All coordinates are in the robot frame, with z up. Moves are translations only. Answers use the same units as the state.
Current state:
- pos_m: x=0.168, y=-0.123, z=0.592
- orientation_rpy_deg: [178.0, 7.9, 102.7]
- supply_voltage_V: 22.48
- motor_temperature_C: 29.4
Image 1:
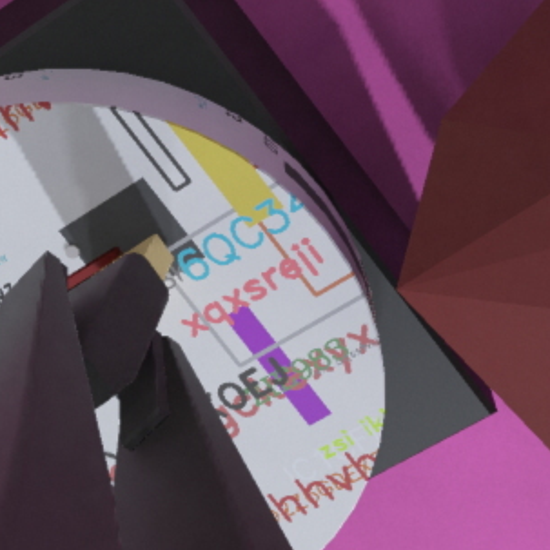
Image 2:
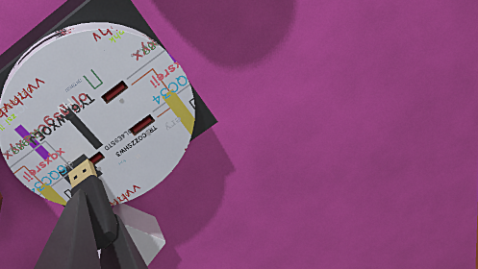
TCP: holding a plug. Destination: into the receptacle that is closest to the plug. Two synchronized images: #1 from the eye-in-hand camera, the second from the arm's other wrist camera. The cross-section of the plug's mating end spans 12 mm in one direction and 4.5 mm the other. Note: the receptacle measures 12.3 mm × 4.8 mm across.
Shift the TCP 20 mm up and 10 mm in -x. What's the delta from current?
x=-0.010, y=0.000, z=0.020
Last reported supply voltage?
22.48 V
